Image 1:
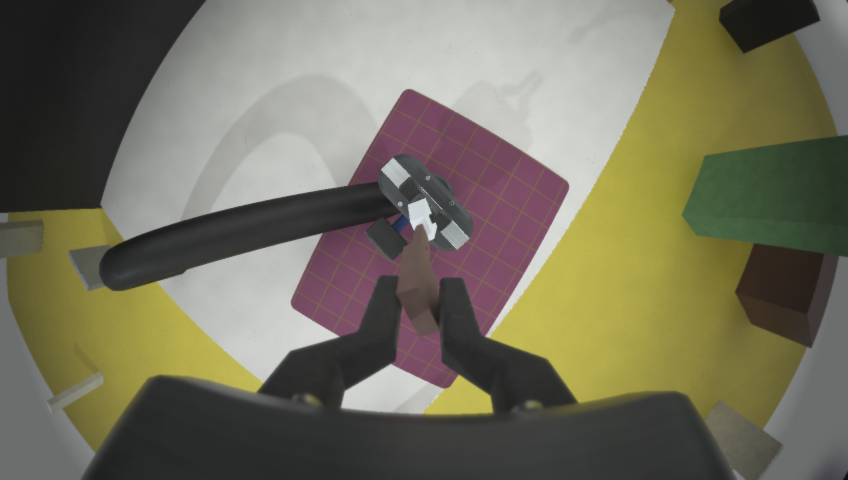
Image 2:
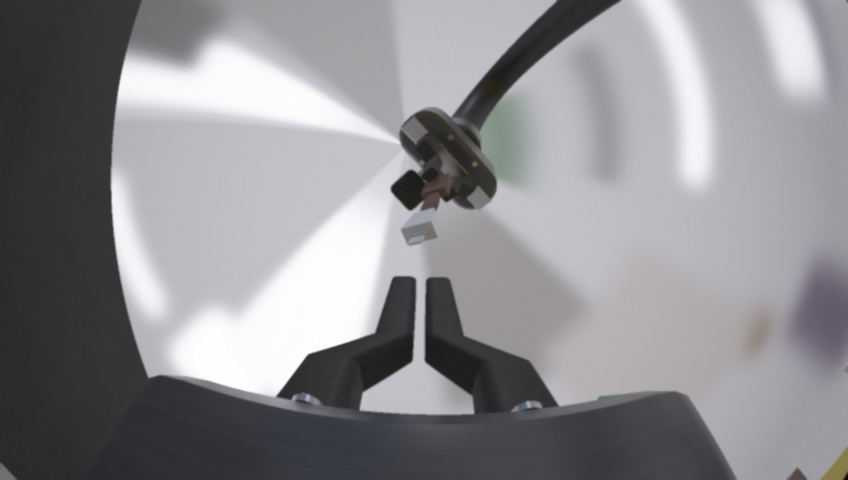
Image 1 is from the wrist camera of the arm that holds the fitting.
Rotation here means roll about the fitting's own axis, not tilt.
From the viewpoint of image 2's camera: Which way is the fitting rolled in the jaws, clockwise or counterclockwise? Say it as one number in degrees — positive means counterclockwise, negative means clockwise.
-23

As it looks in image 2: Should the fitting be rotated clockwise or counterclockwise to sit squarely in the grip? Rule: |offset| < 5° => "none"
counterclockwise
